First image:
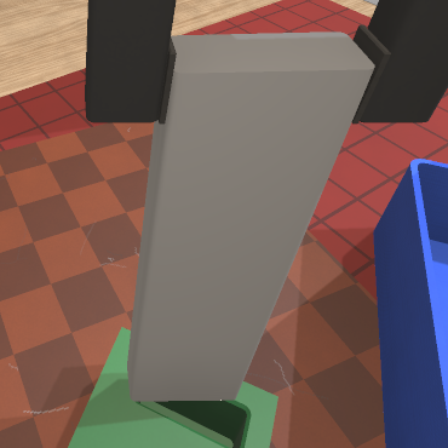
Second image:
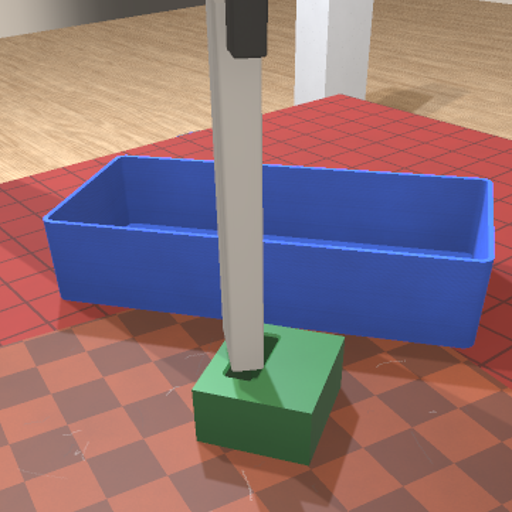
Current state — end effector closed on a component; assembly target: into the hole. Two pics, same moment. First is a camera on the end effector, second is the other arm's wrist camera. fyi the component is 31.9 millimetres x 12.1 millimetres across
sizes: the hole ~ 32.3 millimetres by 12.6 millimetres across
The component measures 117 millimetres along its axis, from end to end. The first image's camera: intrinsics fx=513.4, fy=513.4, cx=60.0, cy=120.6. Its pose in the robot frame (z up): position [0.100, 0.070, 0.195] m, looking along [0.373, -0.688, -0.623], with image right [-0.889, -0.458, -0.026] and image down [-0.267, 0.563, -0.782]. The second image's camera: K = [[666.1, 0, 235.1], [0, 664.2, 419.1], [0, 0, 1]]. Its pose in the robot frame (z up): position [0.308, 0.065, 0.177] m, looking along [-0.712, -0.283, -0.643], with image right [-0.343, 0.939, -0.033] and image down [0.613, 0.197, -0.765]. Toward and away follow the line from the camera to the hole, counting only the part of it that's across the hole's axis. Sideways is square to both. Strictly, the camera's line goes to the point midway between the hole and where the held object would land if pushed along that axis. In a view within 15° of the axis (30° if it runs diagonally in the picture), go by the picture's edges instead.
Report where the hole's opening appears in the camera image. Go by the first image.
(190,404)
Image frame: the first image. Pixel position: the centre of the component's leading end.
(180,380)
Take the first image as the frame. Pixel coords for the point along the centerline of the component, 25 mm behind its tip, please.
(190,338)
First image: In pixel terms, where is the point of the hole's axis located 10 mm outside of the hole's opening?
(195,389)
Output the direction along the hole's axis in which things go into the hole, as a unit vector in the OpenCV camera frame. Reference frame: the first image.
[0.03, 0.78, 0.62]
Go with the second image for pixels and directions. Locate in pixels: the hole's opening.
(252,354)
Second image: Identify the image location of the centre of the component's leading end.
(242,346)
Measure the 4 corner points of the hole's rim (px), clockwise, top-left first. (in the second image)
(251,331), (279,336), (254,380), (223,374)
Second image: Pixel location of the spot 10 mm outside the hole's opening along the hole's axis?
(252,333)
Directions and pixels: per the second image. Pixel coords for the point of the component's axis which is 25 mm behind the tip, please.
(240,289)
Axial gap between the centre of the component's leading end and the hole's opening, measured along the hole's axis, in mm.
6.5 mm
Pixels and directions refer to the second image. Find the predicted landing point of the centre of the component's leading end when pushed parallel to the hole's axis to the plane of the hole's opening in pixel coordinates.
(243,360)
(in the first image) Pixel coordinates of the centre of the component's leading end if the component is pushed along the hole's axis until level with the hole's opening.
(177,389)
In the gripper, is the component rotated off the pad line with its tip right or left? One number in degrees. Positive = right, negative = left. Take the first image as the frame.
1
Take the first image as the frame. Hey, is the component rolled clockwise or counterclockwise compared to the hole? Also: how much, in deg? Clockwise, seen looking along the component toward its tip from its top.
27° counterclockwise
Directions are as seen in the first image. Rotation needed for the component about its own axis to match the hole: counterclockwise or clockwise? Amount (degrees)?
27° clockwise
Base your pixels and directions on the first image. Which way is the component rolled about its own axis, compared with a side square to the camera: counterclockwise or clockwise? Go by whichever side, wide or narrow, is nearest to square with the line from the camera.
counterclockwise
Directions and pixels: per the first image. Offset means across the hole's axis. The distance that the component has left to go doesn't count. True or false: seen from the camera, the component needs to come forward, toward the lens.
True
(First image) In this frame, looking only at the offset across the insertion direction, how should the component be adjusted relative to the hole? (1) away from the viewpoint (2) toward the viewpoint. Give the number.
2
